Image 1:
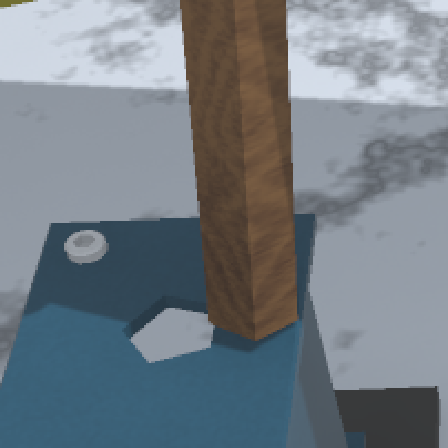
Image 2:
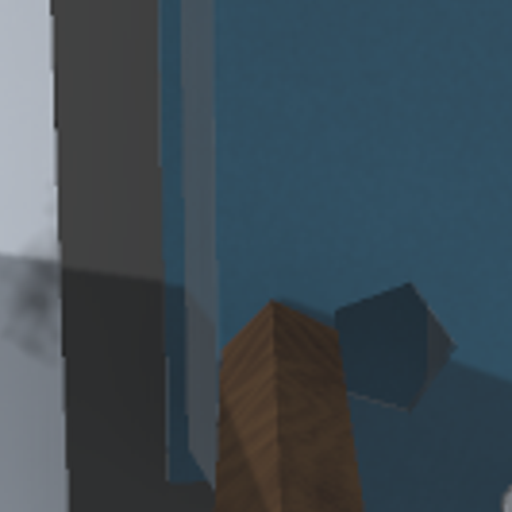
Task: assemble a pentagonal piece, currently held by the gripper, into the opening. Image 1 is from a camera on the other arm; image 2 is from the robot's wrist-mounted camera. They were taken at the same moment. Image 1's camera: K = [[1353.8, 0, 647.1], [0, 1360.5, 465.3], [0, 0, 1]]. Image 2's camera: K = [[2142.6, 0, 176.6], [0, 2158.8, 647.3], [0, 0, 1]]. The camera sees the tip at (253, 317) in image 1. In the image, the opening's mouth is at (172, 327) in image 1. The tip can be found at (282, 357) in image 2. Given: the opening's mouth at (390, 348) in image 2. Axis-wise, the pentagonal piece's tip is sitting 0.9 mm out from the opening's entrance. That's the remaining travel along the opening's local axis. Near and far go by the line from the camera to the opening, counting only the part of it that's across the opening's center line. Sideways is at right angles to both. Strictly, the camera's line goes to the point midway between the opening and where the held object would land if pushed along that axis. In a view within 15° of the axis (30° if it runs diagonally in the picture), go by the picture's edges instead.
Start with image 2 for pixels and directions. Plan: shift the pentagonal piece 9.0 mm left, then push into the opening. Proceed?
Not yet. That move goes the wrong way. Tilt the pentagonal piece's back end 8.0° right and 6.8° up in the image, pivoting on its tip. Roll it 28.0° clockwise, as seen from its back end. Shift the pentagonal piece 9.0 mm right. Then guide it straight in.
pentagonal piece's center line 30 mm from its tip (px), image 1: (237, 67)
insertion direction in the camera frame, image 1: [-0.01, 0.63, 0.77]
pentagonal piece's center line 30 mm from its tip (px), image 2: (288, 478)
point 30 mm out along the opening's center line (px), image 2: (482, 414)
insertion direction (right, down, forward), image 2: [-0.11, -0.28, 0.95]
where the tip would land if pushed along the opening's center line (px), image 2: (280, 355)
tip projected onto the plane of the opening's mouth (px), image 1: (255, 322)
